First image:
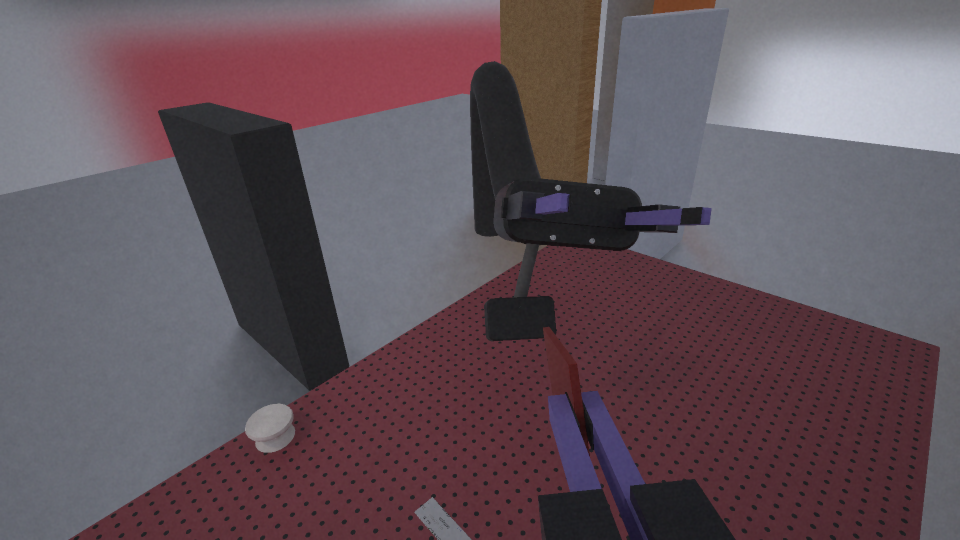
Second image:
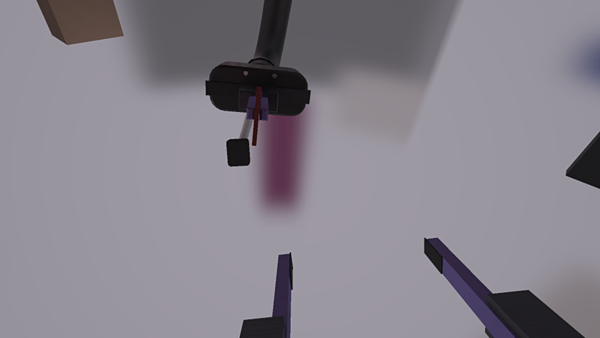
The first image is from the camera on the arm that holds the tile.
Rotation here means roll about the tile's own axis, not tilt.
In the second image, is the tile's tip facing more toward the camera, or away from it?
toward
